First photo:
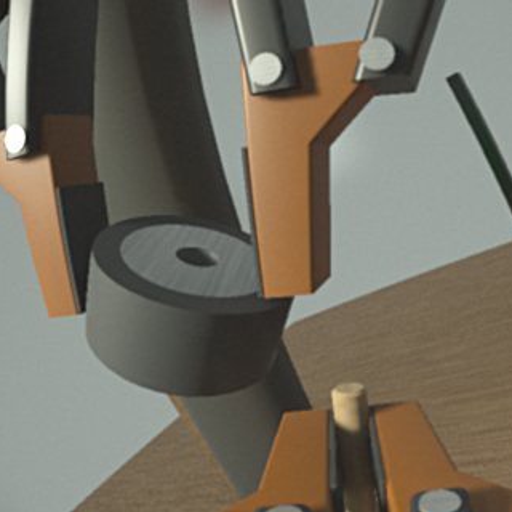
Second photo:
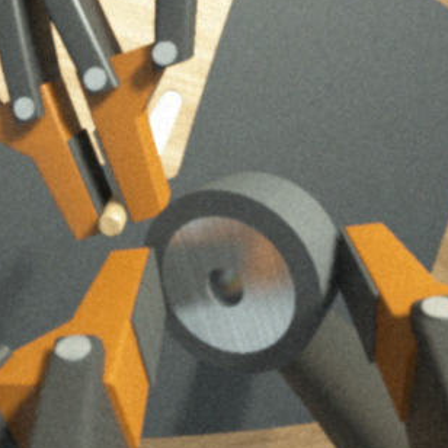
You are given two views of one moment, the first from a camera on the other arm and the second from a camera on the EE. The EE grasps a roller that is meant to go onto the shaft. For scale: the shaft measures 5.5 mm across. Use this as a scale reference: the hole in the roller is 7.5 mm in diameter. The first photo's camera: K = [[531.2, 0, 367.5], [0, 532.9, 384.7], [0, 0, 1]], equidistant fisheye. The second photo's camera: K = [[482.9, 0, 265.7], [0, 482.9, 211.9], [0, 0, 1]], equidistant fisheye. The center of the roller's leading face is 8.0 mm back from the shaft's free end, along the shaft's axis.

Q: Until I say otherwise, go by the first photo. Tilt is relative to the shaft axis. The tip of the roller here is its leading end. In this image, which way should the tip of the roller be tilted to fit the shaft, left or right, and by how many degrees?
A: Right, 20 degrees
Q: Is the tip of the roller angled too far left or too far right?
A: Too far left
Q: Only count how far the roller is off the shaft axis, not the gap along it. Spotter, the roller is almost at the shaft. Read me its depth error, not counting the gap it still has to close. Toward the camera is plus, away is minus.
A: -17.9 mm
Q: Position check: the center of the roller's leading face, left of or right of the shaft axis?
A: Left
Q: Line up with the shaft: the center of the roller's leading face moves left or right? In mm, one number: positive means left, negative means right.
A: -26.6
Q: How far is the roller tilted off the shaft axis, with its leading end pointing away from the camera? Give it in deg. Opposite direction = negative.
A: 20
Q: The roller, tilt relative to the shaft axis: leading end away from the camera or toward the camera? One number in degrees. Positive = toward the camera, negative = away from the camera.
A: -20
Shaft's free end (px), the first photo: (349, 387)
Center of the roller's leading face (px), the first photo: (181, 336)
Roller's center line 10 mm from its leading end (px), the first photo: (190, 287)
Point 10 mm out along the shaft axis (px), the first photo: (343, 325)
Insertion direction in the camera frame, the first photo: [0.08, 0.93, 0.36]
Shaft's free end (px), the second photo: (109, 226)
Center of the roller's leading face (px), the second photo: (259, 256)
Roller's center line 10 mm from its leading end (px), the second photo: (238, 275)
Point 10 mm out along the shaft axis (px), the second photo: (100, 248)
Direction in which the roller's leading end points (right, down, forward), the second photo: [0.37, -0.26, 0.89]
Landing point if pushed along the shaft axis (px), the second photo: (256, 238)
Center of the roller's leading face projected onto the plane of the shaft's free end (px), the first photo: (189, 377)
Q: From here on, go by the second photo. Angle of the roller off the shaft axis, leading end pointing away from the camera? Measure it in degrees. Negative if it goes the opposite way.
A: 2
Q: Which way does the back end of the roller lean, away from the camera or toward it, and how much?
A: Toward the camera, 2 degrees.
